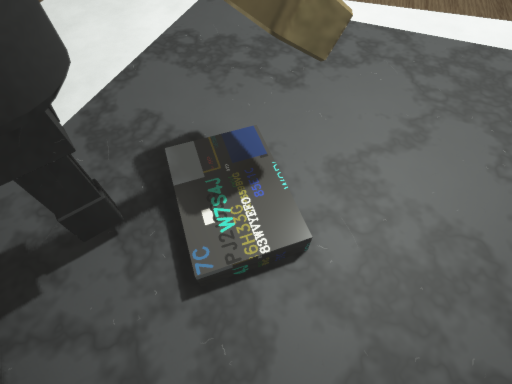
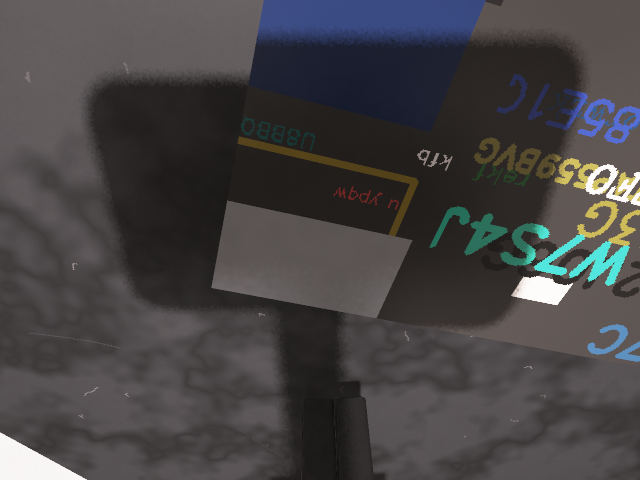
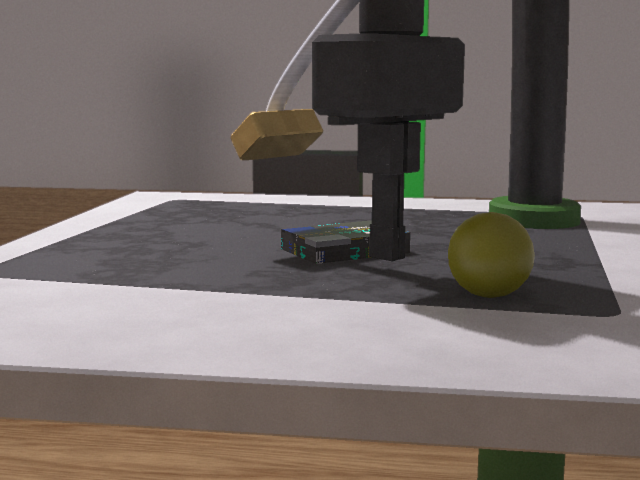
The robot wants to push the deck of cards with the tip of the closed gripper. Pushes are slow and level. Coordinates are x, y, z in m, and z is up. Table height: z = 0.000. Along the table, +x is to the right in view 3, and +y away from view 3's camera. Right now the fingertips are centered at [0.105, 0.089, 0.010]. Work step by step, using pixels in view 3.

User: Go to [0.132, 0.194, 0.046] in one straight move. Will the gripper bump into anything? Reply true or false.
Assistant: Path of the gripper's tip: [386, 257] to [408, 190]
Height above the table: 0.010 m to 0.046 m
Nothing is in the way.
Answer: false
